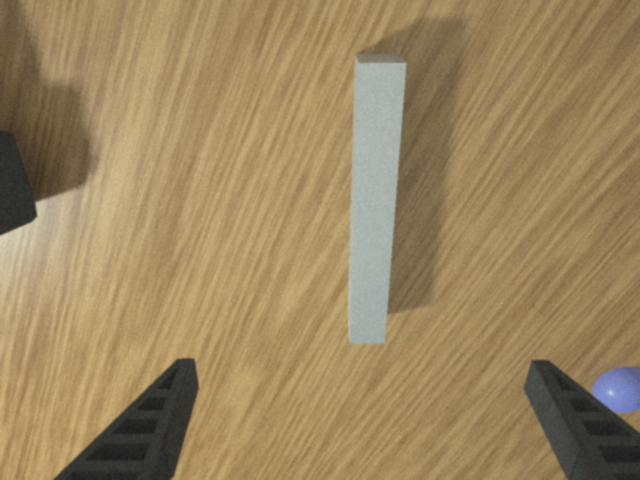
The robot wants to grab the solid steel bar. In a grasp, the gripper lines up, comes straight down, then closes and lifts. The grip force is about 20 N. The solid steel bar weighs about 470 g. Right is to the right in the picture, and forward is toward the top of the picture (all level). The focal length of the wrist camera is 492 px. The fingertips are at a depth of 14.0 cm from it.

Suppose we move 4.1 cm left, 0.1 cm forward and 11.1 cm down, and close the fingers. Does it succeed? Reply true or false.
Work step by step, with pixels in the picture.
Open fingertips: (161, 204) and (357, 205)
Their height above the table: 0.9 cm
Way in: a finger hits the solid steel bar at (359, 228).
Answer: false
